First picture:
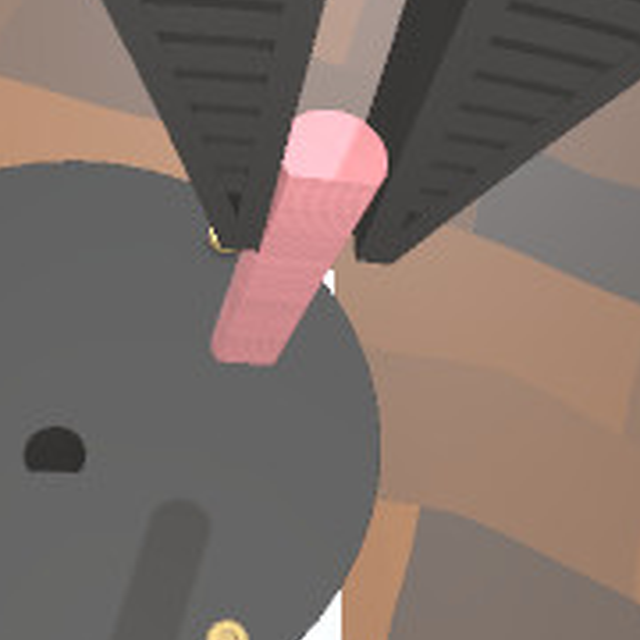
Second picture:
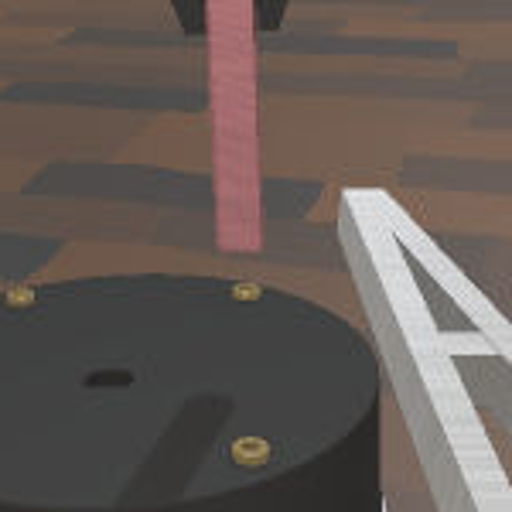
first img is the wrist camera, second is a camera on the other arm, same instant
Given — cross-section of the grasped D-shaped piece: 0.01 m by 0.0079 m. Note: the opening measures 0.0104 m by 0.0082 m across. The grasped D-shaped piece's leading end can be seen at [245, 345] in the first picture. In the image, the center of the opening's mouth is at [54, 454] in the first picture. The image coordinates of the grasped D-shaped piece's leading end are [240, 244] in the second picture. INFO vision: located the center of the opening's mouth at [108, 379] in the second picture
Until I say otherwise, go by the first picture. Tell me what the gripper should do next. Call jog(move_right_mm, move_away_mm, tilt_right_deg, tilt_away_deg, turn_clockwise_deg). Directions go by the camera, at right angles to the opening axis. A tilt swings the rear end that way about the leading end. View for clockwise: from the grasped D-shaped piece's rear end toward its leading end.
jog(-27.8, -12.0, -1, 8, 0)
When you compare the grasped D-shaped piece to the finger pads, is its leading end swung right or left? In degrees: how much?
0°
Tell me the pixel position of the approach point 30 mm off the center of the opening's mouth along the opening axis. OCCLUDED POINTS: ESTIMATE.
[45, 386]
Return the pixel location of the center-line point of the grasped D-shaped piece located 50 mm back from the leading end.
[310, 203]
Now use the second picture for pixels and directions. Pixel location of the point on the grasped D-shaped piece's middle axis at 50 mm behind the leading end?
[231, 14]
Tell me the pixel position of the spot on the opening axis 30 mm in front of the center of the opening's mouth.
[98, 244]
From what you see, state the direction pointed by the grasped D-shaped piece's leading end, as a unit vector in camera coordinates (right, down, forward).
[0.08, 0.93, 0.37]
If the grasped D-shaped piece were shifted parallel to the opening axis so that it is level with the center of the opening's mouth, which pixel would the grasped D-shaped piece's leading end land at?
[245, 357]
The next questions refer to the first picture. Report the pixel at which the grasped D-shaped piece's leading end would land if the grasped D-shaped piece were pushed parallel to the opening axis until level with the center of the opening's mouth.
[225, 407]
